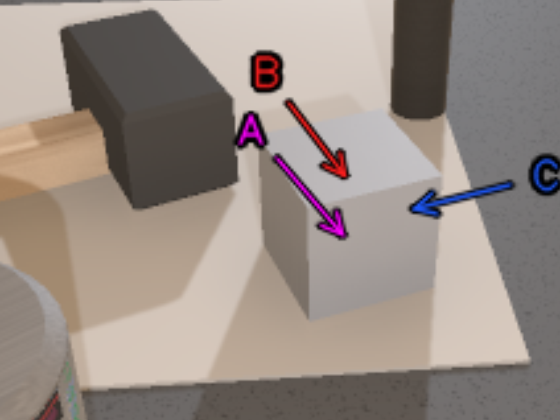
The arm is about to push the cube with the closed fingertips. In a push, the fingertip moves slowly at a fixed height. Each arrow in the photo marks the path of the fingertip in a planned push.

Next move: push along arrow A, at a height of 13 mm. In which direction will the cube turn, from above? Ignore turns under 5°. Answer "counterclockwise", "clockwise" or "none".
none
